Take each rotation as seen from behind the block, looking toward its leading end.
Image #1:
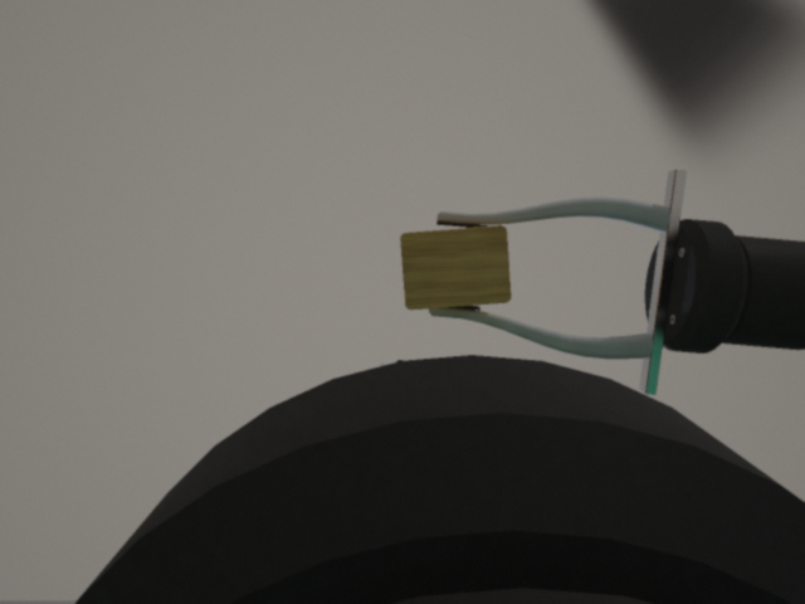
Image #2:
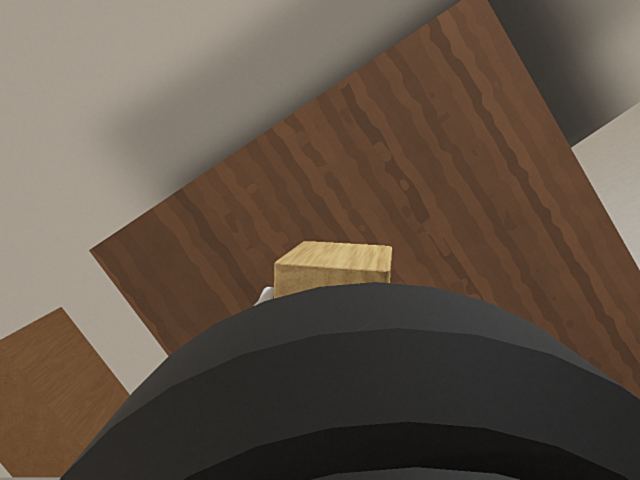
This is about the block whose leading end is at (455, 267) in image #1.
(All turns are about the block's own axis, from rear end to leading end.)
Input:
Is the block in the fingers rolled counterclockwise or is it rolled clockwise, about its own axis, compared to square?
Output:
Clockwise
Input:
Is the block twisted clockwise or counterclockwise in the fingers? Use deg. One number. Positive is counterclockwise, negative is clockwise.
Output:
-9.3
